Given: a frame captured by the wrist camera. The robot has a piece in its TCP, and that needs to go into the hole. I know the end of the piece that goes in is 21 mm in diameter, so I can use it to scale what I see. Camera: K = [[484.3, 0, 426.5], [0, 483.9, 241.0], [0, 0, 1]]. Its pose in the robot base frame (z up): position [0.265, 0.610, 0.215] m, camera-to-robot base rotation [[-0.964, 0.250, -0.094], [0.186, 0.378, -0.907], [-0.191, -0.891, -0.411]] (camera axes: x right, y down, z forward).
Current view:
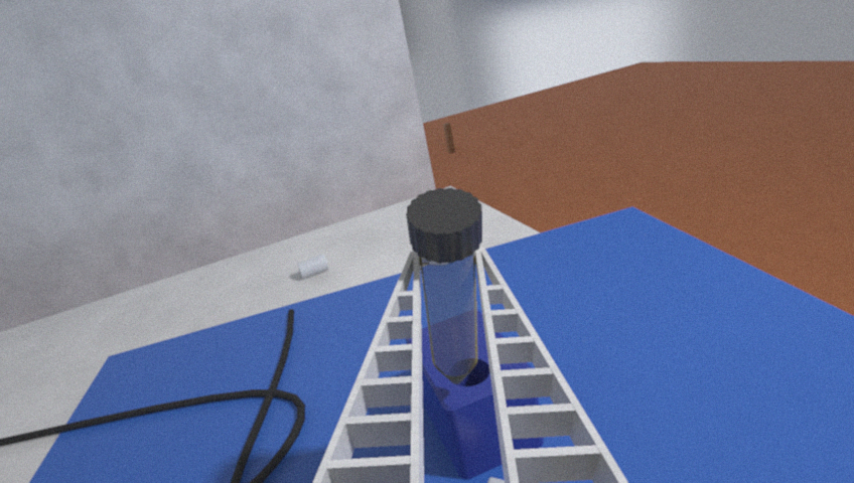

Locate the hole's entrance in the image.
(469, 371)
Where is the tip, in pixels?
(456, 379)
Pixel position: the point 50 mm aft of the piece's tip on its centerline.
(451, 311)
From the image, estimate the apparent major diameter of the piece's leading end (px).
11 px
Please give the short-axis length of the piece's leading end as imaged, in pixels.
9 px
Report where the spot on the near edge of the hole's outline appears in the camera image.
(472, 386)
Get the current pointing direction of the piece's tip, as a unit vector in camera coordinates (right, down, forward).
[0.08, 0.75, 0.65]
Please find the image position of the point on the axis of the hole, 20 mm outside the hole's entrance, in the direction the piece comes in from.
(463, 340)
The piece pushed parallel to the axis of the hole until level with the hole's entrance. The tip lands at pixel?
(459, 393)
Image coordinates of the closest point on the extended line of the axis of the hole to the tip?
(466, 358)
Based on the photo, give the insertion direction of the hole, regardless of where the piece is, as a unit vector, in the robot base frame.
[0.00, 0.00, -1.00]
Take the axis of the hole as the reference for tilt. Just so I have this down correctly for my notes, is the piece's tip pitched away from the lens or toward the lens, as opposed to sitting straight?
Away
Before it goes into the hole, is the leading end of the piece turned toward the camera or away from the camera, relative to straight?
away
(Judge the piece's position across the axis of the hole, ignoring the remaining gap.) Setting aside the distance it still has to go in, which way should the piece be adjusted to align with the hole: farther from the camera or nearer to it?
Farther
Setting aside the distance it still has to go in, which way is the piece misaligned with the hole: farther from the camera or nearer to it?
Nearer
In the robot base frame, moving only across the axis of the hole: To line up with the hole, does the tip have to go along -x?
Yes
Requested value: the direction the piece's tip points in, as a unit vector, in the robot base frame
[0.05, -0.29, -0.96]
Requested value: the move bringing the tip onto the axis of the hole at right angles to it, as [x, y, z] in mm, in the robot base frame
[-8.7, -13.3, 0.0]
